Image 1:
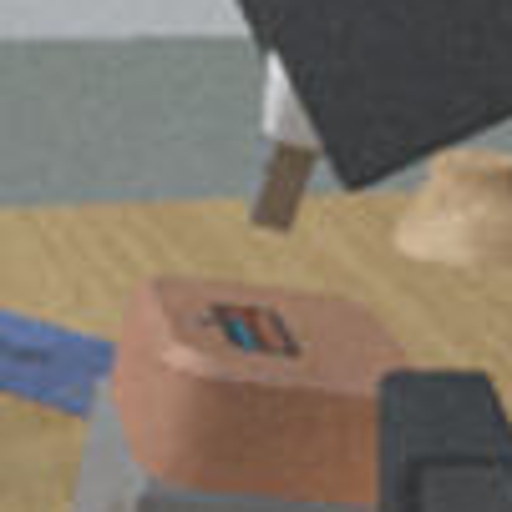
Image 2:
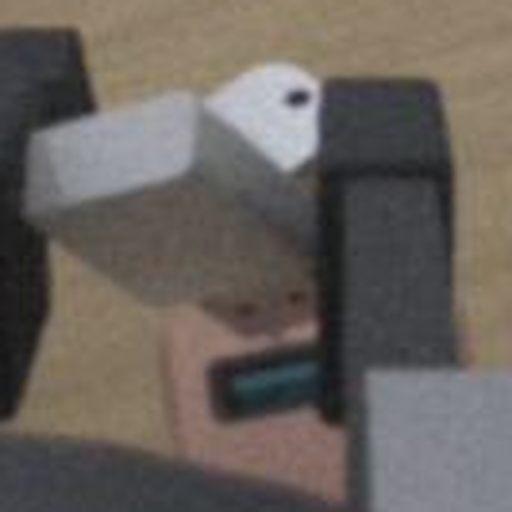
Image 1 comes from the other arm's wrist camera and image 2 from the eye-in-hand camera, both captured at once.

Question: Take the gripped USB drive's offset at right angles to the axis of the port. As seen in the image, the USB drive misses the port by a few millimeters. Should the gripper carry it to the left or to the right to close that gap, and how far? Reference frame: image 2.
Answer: To the left, 3 mm
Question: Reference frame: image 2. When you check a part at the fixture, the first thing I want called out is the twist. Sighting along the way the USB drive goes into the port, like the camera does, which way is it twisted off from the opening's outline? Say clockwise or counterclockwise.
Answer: clockwise
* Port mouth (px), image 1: (253, 328)
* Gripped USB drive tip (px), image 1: (271, 197)
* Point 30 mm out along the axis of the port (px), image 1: (310, 51)
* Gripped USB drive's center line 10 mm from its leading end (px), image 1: (297, 120)
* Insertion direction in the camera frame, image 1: [-0.19, 0.96, 0.20]
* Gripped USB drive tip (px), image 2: (301, 304)
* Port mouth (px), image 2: (284, 378)
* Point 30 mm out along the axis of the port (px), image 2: (235, 218)
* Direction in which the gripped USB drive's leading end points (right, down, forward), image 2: [0.47, 0.55, 0.70]
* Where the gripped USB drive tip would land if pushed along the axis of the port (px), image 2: (319, 371)
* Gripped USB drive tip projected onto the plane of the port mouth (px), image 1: (246, 318)
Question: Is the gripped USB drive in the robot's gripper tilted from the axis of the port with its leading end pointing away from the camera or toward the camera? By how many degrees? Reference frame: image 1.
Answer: Away, 21 degrees
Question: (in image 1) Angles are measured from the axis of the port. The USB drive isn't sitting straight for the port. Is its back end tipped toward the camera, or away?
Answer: Toward
